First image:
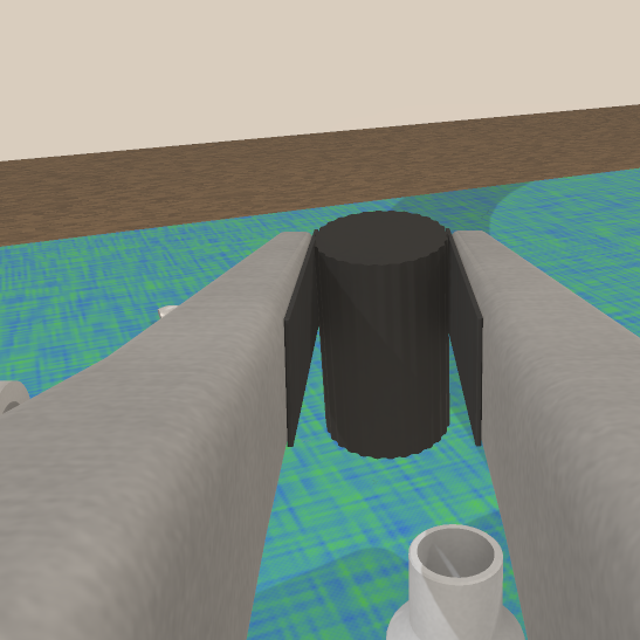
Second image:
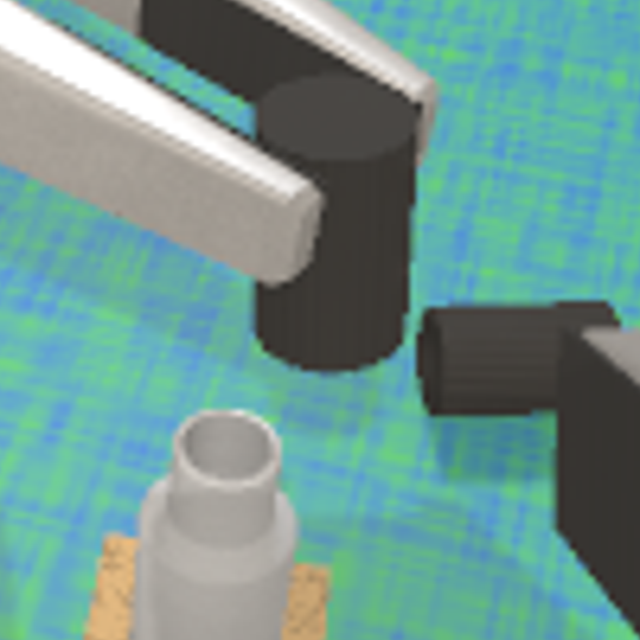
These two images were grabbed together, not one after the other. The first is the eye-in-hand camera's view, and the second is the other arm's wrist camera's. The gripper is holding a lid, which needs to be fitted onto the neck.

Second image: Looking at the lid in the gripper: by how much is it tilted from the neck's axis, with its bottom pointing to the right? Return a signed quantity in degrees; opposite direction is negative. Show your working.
Bottom at (329,325)
30 mm back along its center line: (335,120)
If it were straight, that would be at (360,134)
The difference has a component of 26.3 px to the left
At about 8.84 px/mm, that's 26.3 / 8.84 = 3.0 mm
Its back end leans asin(3.0 / 30) = 6° that way, so its bottom points to the right
Answer: +6
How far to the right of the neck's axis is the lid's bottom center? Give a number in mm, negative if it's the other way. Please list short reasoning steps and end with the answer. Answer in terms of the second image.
Bottom at (329,325), neck at (227,446)
Gap along the axis ≈ 18.6 mm
Pushed straight on, it lands at (312,429)
Its miss has a component of 81.7 px to the right
Scale that way ≈ 7.79 px/mm
Offset = 81.7 / 7.79 = 10.5 mm
Answer: +10.5
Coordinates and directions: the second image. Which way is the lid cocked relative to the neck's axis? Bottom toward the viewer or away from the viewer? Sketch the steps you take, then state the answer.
If it were straight, the lid would be seen about 47° from end-on
It's seen about 52° from end-on
Its back end leans 52 - 47 = 5° away from the viewer, so its bottom points toward the viewer
Answer: Toward
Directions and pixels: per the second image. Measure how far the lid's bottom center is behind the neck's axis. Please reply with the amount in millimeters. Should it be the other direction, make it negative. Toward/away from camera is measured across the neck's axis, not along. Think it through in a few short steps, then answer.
The second image: bottom at (329,325), neck at (227,446)
The first image: bottom at (387,419), neck at (455,551)
Let g be the gap along the axis, d the offset away from the second image's camera, and s the offset to the right in the second image
s ≈ 10.5 mm
In the second image it looks 16.3 mm out along the axis: 0.68 g + 0.73 d - 0.02 s = 16.3
In the first image it looks 18.3 mm out along the axis: 0.81 g - 0.34 d + 0.48 s = 18.3
Solving: g = 18.6 mm, d = 5.3 mm
Answer: +5.3
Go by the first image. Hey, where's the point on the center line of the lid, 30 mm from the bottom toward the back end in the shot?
(380,239)
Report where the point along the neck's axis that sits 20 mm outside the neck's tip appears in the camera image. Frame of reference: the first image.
(455,431)
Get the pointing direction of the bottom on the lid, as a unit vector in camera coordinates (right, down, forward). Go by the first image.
[0.04, 0.93, 0.35]
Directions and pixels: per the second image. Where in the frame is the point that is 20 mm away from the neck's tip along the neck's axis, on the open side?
(241,334)
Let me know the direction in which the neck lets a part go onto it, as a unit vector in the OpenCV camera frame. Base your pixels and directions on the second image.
[-0.02, 0.75, 0.66]
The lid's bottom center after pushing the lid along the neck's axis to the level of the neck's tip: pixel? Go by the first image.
(389,526)
